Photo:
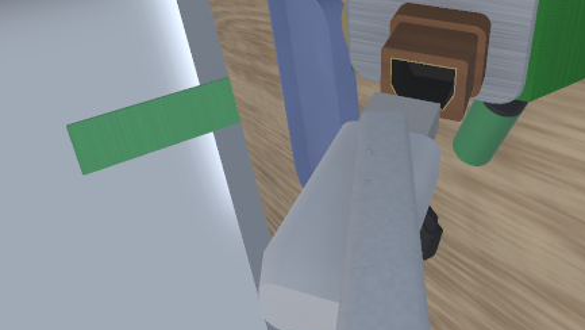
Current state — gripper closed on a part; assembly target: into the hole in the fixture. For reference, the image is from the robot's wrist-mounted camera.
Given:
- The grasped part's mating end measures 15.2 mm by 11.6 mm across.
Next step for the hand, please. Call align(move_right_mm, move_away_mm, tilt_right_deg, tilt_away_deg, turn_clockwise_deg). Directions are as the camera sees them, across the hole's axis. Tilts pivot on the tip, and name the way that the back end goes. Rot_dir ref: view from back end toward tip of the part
align(0.0, 0.0, 0, 0, 0)

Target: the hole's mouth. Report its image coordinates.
[422, 85]

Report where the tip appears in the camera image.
[406, 117]

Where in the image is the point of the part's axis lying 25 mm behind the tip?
[371, 192]

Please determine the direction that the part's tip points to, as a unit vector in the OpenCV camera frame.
[0.30, -0.50, 0.81]

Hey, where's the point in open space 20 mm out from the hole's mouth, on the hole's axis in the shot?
[399, 133]

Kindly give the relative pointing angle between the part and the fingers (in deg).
18

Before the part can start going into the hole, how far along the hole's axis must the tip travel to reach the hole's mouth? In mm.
13.9 mm

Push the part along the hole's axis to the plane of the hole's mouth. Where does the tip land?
[422, 85]

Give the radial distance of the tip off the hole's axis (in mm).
0.0
